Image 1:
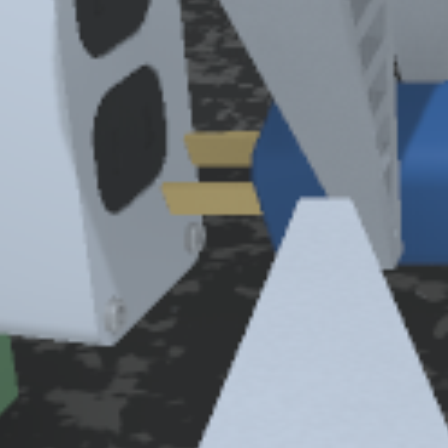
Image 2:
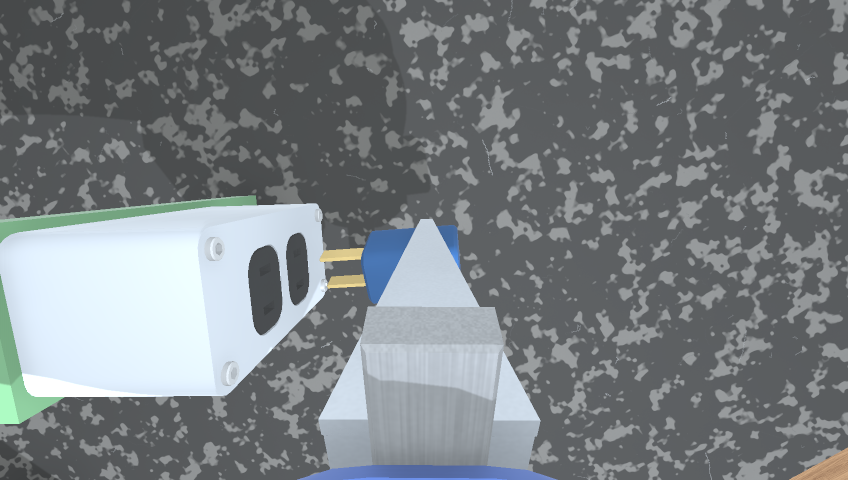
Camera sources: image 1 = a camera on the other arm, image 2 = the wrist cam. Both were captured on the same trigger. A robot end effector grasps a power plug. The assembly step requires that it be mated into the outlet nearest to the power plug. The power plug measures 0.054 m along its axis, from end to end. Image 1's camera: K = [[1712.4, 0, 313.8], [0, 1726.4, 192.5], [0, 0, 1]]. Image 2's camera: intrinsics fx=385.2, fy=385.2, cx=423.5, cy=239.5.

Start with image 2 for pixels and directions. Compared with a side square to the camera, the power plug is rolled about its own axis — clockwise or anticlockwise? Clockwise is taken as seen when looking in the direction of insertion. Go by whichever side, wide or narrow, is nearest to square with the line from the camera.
Anticlockwise
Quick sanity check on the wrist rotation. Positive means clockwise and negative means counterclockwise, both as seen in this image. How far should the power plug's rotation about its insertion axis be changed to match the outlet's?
19.5°
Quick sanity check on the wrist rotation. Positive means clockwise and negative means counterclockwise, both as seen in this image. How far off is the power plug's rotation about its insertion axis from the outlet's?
-19.5°
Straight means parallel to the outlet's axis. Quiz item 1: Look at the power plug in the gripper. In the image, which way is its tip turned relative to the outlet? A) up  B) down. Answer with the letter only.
B
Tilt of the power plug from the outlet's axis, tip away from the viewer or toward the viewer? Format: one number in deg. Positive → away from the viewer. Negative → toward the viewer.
+3.9
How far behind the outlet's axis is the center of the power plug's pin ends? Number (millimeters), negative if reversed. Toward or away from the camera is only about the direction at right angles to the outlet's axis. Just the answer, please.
+5.3
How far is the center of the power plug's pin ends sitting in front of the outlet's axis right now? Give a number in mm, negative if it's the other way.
-5.3
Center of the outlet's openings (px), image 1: [132, 138]
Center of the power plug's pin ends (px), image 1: [176, 173]
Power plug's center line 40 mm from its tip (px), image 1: [400, 172]
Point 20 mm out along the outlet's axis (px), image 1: [237, 146]
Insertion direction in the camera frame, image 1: [-0.93, -0.08, 0.35]
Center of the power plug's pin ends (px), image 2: [325, 269]
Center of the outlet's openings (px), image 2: [298, 268]
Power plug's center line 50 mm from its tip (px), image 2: [448, 261]
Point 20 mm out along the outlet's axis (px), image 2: [349, 267]
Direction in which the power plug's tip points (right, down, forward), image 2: [-0.99, 0.07, 0.11]
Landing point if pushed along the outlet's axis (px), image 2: [303, 270]
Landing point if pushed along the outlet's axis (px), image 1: [130, 169]
